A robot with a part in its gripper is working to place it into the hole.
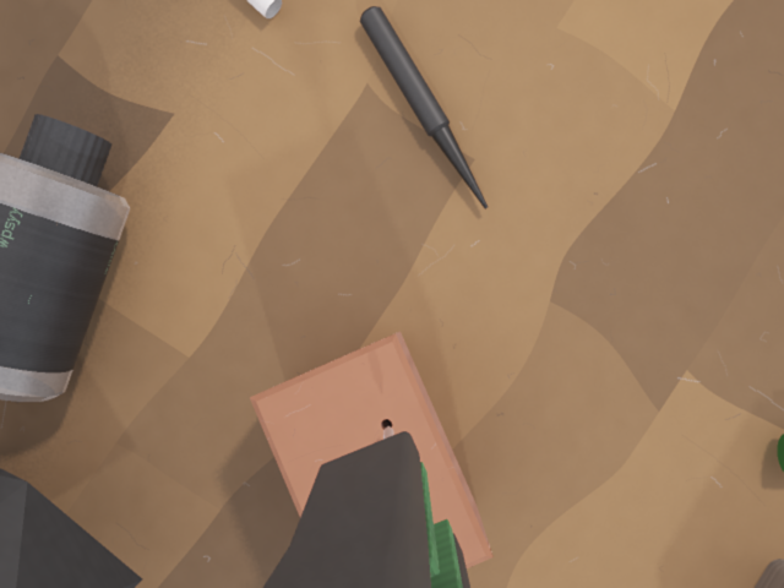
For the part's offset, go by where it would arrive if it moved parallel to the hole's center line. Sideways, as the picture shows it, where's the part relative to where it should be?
Too far right

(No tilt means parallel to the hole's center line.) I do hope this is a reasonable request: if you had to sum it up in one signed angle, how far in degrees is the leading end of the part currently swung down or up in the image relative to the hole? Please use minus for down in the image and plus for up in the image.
+11°

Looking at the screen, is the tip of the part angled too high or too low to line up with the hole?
Too high
